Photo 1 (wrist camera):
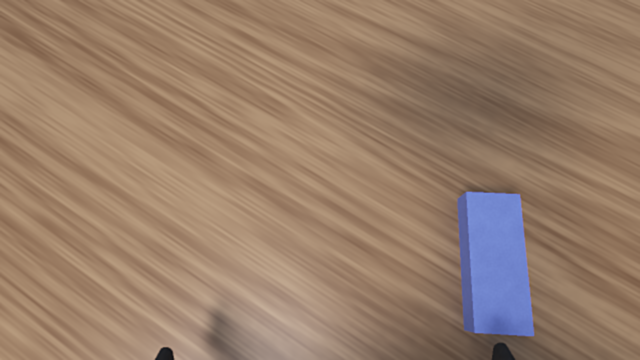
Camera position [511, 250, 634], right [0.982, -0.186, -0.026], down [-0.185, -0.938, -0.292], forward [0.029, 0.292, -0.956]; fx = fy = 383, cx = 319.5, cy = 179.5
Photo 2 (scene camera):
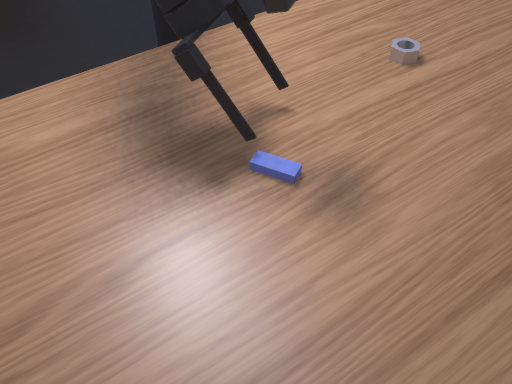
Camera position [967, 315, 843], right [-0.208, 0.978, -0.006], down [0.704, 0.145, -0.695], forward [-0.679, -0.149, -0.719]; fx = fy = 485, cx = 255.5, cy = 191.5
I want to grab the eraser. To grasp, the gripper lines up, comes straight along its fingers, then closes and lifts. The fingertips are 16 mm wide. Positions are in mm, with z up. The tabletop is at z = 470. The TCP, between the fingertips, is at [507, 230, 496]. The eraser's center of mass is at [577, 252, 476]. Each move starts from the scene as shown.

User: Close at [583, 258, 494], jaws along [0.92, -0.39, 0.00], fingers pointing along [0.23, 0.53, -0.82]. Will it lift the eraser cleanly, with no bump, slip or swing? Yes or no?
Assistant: No

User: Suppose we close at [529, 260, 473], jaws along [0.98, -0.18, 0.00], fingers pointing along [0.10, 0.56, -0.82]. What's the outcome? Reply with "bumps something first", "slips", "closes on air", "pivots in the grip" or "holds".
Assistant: bumps something first

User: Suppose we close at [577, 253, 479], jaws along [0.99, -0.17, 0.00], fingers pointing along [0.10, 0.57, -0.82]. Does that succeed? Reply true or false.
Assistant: true

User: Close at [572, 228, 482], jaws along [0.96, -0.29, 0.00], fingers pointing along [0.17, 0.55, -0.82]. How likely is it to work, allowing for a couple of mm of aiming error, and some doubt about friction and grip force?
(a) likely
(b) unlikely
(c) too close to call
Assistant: c

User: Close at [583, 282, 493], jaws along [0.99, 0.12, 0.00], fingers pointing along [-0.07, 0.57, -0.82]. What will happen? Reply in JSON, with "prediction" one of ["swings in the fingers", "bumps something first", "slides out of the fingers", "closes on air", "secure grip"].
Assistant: {"prediction": "closes on air"}

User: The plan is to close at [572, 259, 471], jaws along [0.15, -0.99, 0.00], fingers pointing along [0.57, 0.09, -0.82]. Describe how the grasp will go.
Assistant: A finger hits the table on the way in.
